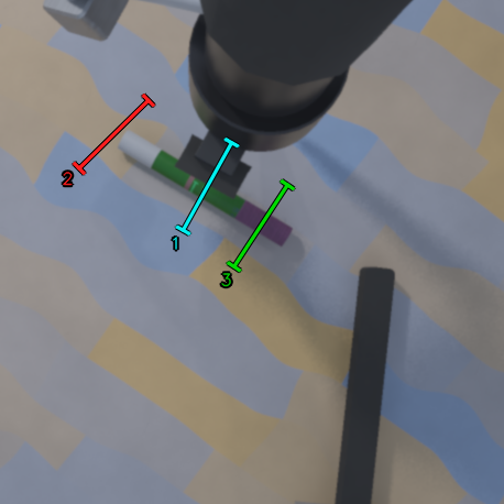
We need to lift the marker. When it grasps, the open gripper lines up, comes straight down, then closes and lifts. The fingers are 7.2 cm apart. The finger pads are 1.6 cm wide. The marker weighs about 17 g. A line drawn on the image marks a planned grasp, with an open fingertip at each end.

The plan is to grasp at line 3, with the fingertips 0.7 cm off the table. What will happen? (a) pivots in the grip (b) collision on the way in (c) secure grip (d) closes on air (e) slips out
c
